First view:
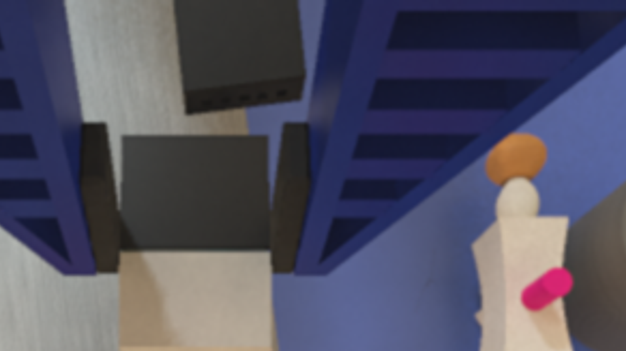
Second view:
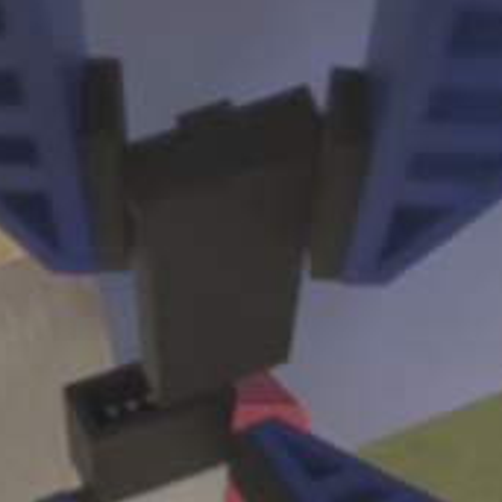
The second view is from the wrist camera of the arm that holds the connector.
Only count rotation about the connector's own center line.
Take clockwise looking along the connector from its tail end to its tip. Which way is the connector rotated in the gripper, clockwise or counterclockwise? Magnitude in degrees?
Counterclockwise, 24°
